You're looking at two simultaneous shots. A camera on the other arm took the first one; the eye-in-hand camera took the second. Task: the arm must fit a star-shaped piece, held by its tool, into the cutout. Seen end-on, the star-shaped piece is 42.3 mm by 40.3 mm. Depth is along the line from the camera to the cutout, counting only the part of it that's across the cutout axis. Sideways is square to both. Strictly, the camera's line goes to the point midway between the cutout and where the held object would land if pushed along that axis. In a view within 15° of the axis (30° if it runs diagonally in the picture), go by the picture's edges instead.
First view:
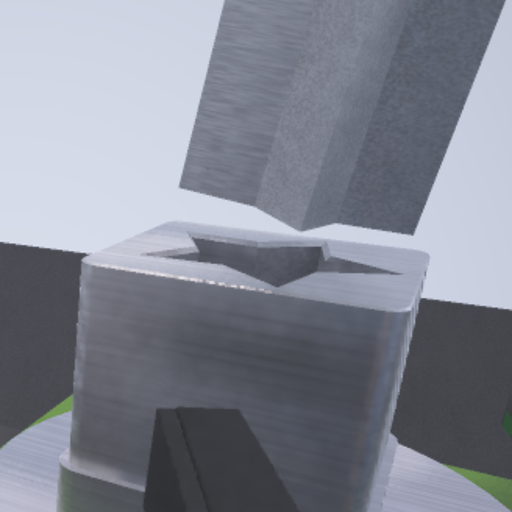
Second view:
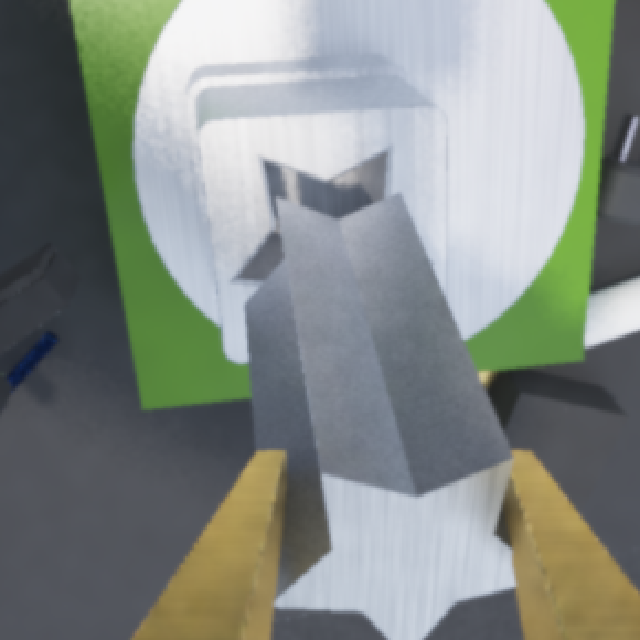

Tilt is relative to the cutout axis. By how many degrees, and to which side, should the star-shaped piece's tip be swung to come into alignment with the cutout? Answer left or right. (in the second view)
4 degrees, left
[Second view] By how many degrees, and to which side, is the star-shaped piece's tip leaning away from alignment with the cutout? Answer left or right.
4 degrees, right
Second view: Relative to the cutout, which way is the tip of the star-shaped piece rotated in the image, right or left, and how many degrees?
Right, 4 degrees
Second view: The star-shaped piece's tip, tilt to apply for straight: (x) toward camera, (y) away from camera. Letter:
y
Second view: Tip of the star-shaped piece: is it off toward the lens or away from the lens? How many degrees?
Toward the lens, 8°
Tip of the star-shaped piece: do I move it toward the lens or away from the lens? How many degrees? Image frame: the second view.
Away from the lens, 8°
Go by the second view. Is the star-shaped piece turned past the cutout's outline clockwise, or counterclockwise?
clockwise
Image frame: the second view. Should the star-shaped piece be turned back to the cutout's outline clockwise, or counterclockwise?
counterclockwise
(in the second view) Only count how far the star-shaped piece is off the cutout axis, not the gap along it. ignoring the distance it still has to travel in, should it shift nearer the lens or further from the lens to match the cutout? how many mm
nearer the lens, 3.2 mm
